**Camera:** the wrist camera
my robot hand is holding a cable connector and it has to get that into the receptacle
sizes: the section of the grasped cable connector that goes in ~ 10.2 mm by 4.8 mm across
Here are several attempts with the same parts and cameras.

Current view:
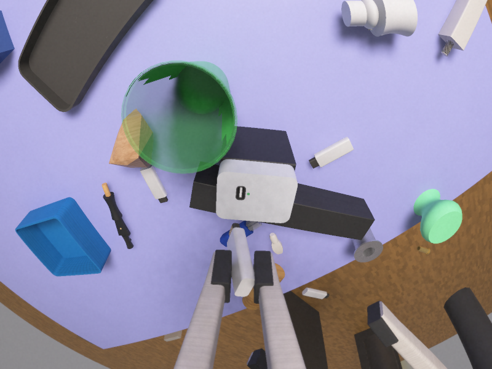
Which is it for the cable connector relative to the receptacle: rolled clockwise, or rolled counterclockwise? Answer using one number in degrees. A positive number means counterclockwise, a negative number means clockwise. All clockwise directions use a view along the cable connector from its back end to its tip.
-14
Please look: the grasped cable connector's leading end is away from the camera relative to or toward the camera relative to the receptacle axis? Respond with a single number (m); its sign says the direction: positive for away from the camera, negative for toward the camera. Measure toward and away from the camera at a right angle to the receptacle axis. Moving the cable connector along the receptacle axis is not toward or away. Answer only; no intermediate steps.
0.0063
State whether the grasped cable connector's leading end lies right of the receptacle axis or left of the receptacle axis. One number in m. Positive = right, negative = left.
-0.0029
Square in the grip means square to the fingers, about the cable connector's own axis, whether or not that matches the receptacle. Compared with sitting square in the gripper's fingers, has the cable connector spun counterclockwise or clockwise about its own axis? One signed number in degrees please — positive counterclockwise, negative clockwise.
-18

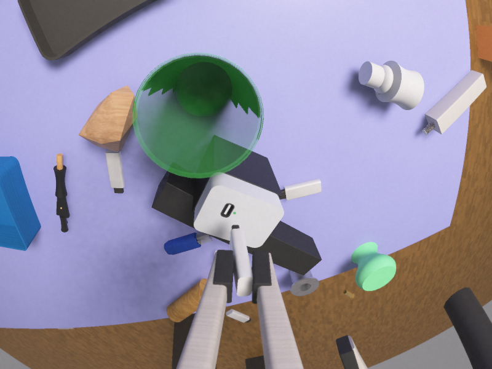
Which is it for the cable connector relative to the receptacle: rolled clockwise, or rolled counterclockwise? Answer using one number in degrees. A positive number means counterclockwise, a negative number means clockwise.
22
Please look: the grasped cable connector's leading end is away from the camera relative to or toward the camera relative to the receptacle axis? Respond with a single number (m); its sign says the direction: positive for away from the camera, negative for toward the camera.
0.0024
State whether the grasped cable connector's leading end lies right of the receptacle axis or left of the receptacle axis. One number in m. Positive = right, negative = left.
0.0037
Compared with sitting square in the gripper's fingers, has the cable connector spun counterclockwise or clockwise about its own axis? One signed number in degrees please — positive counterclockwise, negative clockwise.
-3
